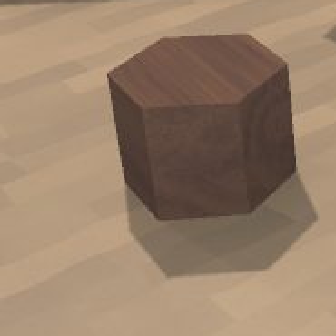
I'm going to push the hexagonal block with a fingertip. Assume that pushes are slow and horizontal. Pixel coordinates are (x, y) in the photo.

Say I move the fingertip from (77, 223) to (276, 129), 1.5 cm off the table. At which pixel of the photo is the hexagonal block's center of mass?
(205, 123)

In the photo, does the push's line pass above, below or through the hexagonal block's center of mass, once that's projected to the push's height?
Below it

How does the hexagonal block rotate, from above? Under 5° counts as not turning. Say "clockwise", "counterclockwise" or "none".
counterclockwise
